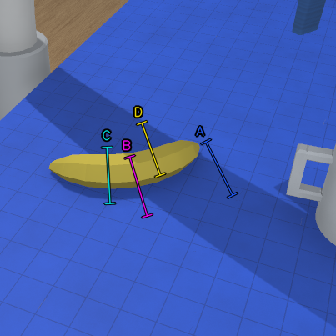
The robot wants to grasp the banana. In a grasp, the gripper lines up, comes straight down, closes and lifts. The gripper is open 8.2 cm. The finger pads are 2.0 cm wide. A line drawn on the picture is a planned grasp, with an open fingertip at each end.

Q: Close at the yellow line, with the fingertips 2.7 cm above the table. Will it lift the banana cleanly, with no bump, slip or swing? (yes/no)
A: no
